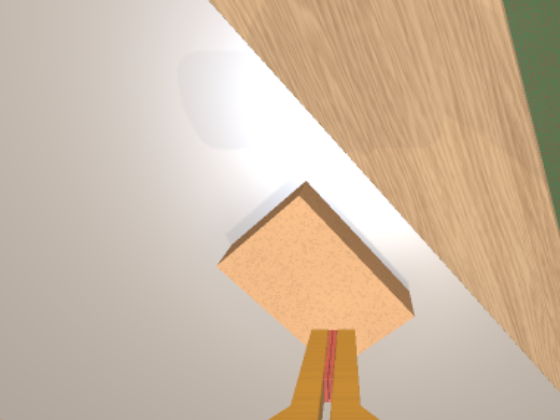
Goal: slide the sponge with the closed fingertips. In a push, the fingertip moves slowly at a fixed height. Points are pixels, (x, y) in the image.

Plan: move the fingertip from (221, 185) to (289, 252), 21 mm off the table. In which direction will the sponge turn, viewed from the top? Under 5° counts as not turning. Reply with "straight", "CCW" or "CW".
straight
